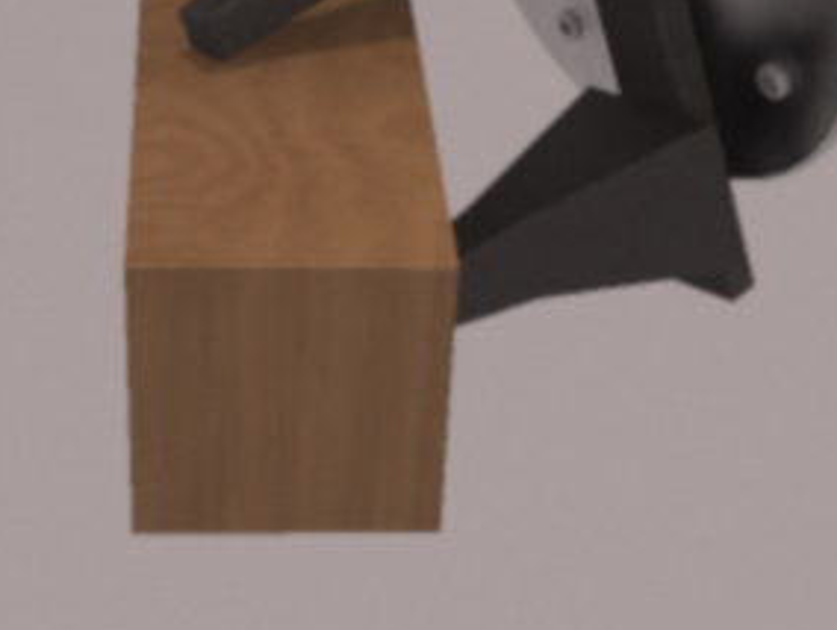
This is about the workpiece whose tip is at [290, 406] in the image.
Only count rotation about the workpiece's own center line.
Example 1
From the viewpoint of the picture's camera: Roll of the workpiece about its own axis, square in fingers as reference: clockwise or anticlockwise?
Clockwise

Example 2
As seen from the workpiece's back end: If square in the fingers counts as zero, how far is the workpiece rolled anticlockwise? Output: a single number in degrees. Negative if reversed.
19

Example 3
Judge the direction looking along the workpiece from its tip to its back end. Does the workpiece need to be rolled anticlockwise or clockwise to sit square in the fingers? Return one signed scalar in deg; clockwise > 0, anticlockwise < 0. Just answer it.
-19

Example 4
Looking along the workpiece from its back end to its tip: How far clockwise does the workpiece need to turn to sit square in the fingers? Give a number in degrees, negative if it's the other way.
19
